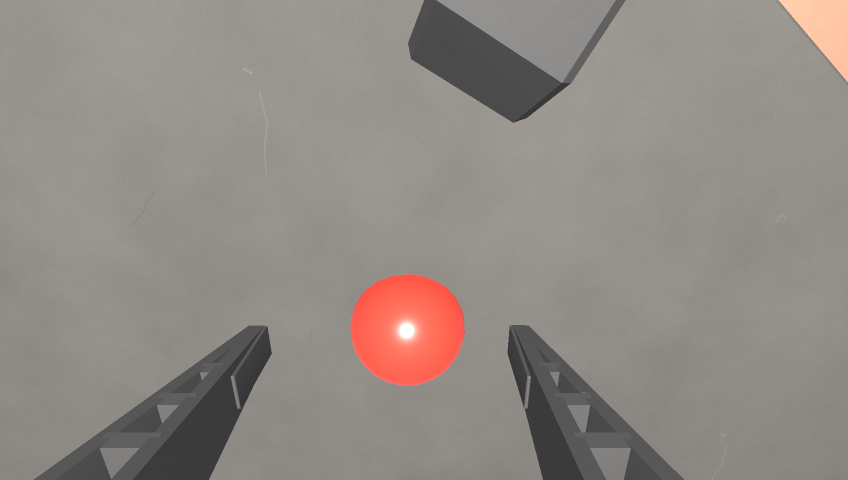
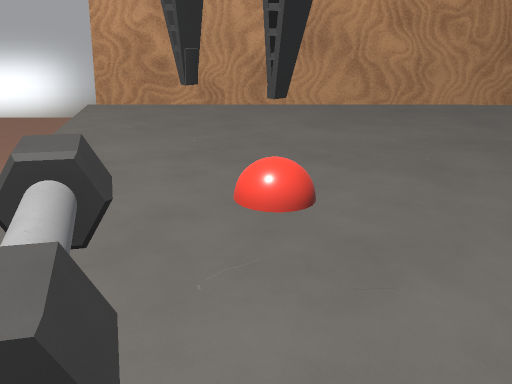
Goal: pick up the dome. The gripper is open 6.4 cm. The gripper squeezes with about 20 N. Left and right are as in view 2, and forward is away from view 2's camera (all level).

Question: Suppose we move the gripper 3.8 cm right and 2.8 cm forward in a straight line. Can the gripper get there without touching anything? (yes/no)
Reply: yes
